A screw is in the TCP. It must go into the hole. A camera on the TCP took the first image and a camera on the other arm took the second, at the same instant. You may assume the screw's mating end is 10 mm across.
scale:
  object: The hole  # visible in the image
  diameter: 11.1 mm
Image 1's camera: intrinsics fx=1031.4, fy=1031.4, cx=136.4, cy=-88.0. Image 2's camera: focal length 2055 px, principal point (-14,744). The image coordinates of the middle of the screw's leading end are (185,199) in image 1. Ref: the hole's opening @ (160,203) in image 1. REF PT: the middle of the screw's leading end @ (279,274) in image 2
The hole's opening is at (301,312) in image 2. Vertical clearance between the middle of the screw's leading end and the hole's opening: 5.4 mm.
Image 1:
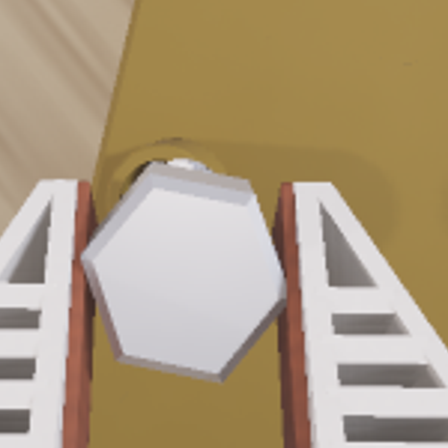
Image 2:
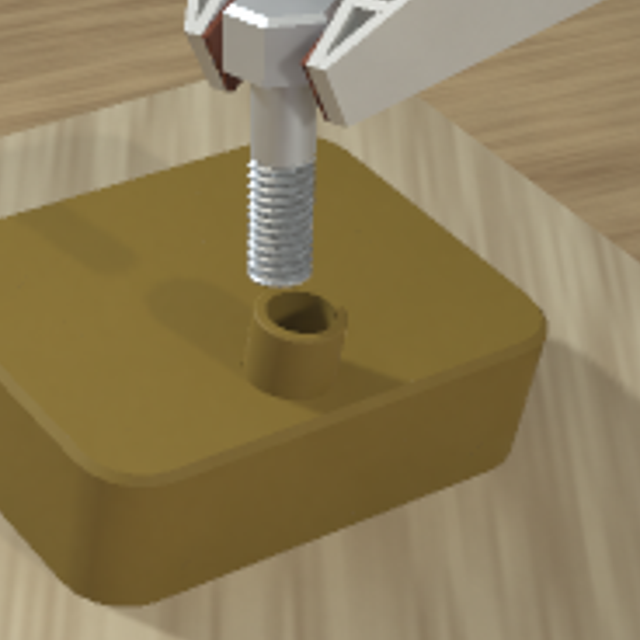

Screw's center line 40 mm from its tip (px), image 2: (285,16)
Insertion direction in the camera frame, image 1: [0.24, 0.13, 0.96]
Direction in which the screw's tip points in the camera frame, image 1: [0.05, 0.12, 0.99]
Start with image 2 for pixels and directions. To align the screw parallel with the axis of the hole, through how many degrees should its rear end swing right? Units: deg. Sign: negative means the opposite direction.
+9
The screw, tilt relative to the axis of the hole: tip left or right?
Right
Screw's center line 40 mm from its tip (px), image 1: (185,273)
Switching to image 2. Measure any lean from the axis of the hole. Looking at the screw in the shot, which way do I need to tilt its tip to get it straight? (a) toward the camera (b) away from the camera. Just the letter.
b
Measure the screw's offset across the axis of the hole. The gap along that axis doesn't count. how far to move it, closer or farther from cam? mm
closer, 1 mm
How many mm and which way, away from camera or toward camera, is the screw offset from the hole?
1 mm away from the camera.
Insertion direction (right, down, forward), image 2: [-0.05, 0.67, 0.74]
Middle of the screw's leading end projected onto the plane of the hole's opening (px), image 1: (193,193)
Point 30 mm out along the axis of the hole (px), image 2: (335,141)
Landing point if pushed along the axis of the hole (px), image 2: (274,303)
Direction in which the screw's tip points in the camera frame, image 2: [0.07, 0.77, 0.63]
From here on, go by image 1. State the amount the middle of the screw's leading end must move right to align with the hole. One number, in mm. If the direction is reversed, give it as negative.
-4
